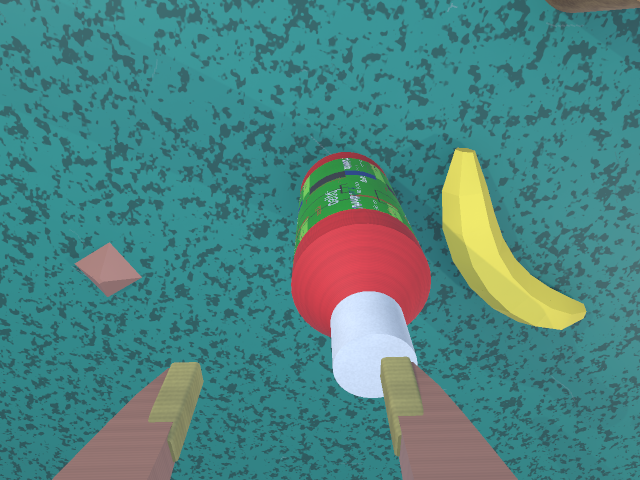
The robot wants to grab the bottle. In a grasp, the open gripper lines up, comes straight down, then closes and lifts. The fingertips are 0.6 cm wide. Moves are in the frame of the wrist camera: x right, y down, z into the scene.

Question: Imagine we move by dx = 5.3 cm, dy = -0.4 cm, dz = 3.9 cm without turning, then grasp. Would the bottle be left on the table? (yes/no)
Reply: yes

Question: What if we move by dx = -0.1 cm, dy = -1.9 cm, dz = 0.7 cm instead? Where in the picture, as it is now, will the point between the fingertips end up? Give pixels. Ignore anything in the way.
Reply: [289, 301]
